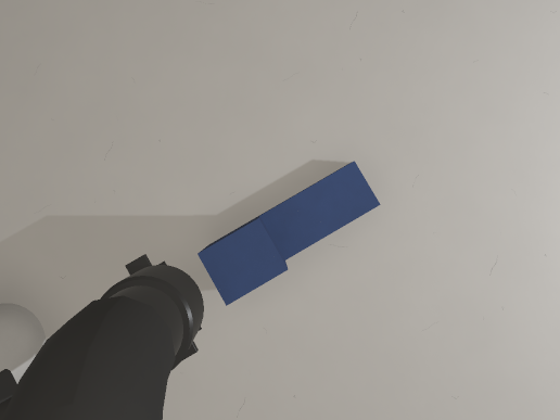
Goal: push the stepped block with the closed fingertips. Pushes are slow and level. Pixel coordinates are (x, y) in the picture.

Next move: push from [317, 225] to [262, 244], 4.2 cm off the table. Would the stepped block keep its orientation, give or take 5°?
Yes.
